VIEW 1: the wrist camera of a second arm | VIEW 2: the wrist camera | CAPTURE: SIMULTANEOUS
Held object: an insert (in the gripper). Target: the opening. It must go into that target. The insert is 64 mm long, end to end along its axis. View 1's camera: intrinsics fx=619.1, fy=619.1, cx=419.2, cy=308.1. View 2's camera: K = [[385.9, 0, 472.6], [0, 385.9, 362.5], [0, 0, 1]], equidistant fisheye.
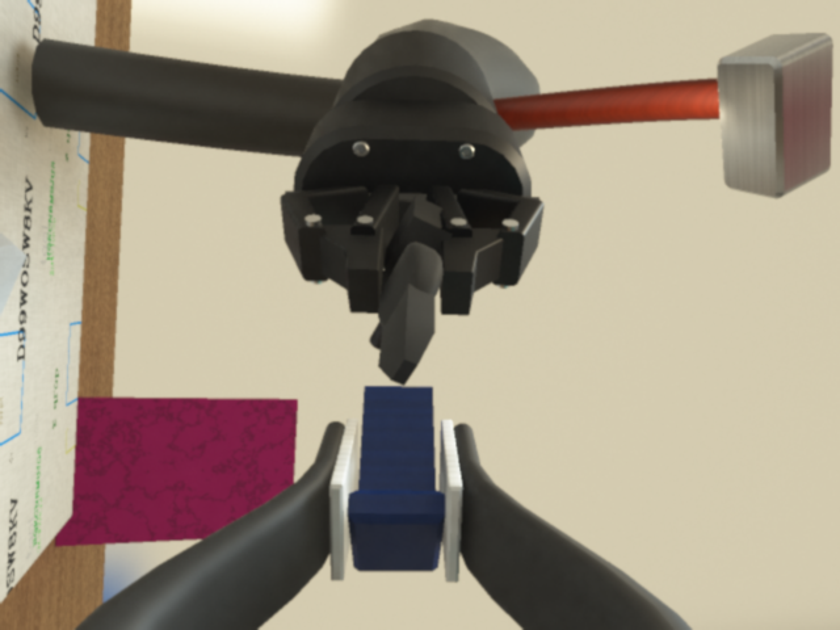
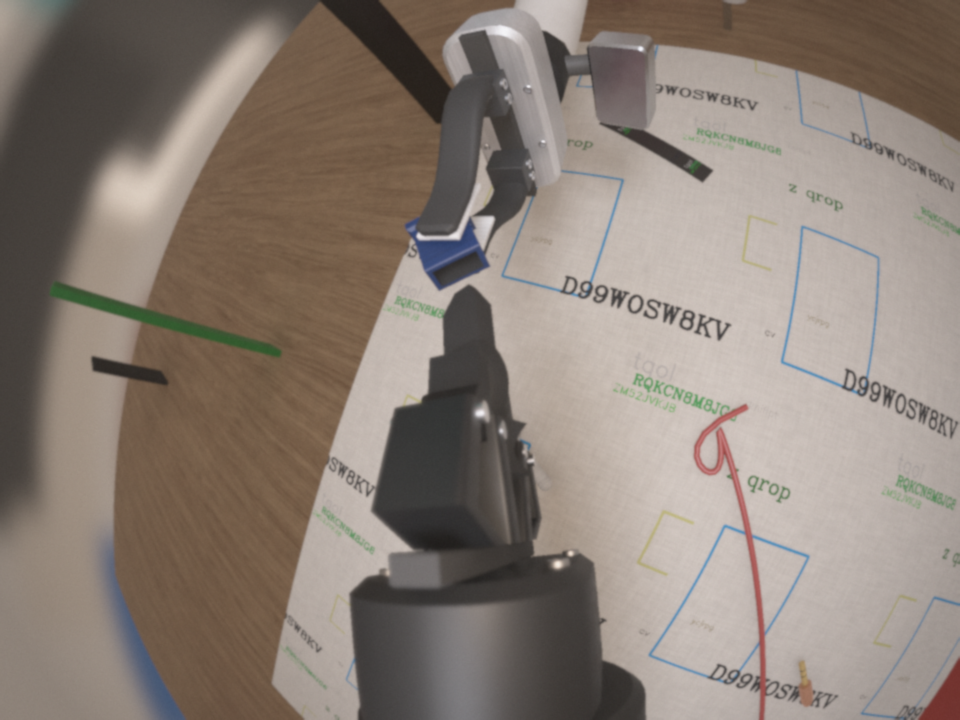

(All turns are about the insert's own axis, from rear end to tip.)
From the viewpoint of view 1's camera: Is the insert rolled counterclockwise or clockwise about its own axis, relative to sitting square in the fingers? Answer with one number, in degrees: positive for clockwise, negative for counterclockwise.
25.7

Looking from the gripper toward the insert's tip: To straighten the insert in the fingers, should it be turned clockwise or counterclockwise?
Clockwise

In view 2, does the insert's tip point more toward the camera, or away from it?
Away

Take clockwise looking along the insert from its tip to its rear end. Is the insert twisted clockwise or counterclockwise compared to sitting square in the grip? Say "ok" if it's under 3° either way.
Clockwise
